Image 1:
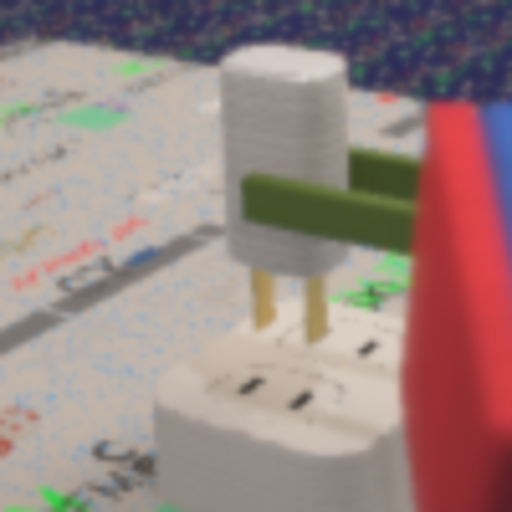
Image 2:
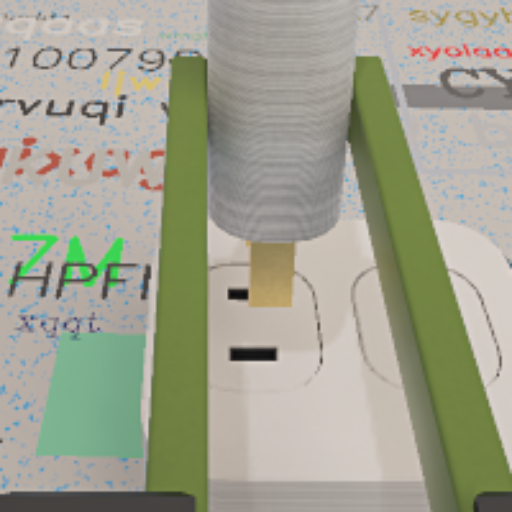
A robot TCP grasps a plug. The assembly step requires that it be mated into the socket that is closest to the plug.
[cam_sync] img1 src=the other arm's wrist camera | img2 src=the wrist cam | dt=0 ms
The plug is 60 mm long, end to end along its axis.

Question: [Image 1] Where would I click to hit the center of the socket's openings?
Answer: (276, 392)
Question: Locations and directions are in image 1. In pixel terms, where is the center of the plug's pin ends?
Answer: (290, 333)
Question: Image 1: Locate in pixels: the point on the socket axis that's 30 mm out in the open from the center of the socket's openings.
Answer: (271, 260)
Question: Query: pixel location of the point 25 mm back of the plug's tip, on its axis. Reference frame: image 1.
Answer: (286, 221)
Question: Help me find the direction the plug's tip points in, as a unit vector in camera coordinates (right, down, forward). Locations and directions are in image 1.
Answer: [0.04, 0.97, 0.23]
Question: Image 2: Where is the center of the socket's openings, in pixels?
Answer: (251, 322)
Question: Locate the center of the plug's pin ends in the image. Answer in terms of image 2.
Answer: (267, 274)
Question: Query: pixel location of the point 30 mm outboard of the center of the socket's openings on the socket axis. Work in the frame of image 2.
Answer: (257, 178)
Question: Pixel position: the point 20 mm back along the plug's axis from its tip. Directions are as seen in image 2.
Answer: (272, 171)
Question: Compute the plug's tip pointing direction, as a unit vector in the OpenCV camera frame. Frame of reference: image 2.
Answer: [0.00, 0.87, 0.49]
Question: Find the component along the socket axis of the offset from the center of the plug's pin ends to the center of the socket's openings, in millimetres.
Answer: 13 mm
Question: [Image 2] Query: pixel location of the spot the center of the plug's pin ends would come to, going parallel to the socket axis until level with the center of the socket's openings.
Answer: (264, 335)
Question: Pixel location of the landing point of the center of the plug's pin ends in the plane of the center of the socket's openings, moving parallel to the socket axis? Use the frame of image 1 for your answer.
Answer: (291, 392)
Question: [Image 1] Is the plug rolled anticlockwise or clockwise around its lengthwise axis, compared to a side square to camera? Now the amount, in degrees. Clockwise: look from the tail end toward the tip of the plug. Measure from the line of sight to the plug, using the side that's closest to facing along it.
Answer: Hard to tell from this view: somewhere between 51° clockwise and 15° clockwise. A closer look or another angle would help.
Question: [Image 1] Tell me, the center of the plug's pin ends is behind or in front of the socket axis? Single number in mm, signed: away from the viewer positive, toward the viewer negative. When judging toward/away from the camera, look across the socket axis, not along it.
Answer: 0
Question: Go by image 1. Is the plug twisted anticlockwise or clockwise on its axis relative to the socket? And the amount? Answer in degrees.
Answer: 0°
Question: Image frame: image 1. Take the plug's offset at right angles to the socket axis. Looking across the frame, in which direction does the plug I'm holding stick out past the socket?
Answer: To the right.
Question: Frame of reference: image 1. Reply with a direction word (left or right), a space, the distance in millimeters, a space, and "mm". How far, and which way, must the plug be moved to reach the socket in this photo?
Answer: left 3 mm
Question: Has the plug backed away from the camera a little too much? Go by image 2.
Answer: No
